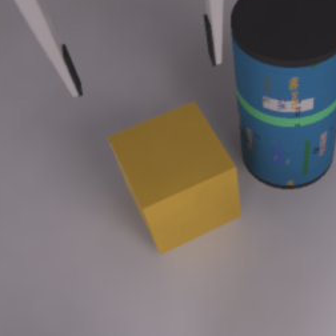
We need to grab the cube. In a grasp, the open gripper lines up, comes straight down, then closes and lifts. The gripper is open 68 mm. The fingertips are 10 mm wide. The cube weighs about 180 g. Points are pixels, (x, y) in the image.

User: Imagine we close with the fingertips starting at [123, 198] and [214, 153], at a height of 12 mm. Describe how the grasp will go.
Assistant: It's held firmly, and lifts cleanly.
